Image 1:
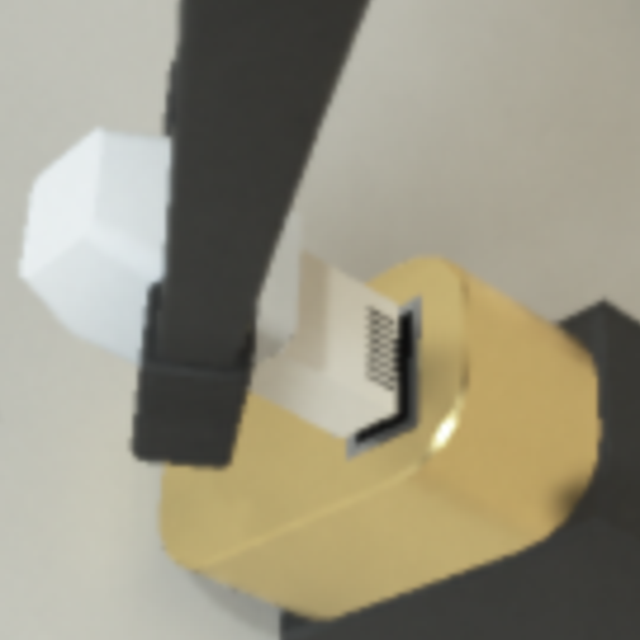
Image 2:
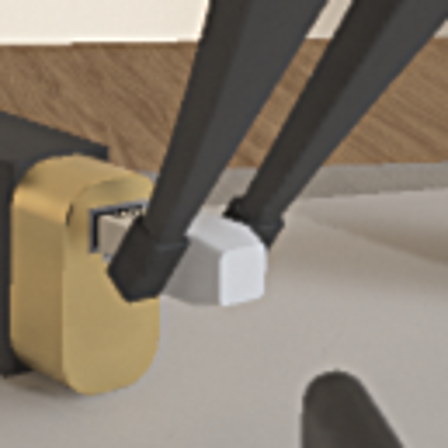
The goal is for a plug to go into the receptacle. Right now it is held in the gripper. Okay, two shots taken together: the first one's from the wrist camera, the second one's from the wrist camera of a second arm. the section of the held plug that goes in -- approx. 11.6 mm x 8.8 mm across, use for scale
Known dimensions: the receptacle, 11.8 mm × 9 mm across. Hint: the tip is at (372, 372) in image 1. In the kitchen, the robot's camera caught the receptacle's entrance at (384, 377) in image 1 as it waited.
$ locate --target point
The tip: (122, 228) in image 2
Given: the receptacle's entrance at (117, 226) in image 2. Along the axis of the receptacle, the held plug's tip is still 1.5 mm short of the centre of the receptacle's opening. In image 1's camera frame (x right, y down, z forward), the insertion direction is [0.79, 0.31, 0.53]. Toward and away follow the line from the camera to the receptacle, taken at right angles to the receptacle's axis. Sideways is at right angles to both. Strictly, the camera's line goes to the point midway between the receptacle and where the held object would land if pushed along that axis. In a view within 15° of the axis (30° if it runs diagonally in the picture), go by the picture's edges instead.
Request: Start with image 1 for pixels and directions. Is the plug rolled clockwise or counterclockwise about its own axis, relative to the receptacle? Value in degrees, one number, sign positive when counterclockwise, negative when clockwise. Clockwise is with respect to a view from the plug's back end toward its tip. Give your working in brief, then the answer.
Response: Across its tip, its midline runs from (370, 426) to (373, 319)
Matched to the receptacle, that would run from (370, 426) to (373, 319)
So it's rolled about 0°
Final answer: 0
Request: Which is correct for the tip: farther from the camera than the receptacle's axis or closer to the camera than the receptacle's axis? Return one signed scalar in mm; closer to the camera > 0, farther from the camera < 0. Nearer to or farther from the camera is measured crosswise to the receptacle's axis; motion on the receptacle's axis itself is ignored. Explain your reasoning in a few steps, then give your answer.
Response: Image 1: tip at (372, 372), receptacle at (384, 377)
Image 2: tip at (122, 228), receptacle at (117, 226)
Let g be the gap along the axis, d the offset away from image 1's camera, and s the offset downward in image 1
s ≈ 0.1 mm
In image 1 it looks 1.2 mm out along the axis: 0.8 g + 0.6 d = 1.2
In image 2 it looks 0.1 mm across the axis (down is positive): 0.96 d + 0.28 s = 0.1
Solving: g = 1.4 mm, d = 0.1 mm
Final answer: -0.1
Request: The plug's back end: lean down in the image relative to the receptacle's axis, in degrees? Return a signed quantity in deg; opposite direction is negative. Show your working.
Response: Tip at (372, 372)
30 mm back along its center line: (113, 232)
If it were straight, that would be at (112, 232)
The difference has a component of 0.5 px up in the image
At about 12.37 px/mm, that's 0.5 / 12.37 = 0.0 mm
Its back end leans asin(0.0 / 30) = 0° that way
Final answer: 0
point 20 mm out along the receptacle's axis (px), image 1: (219, 289)
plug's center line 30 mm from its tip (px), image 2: (223, 267)
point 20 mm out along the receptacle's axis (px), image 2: (183, 251)
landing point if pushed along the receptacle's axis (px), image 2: (117, 226)
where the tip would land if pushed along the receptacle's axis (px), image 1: (383, 378)
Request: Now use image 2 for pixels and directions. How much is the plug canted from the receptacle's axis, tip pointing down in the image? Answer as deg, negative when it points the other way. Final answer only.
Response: 0
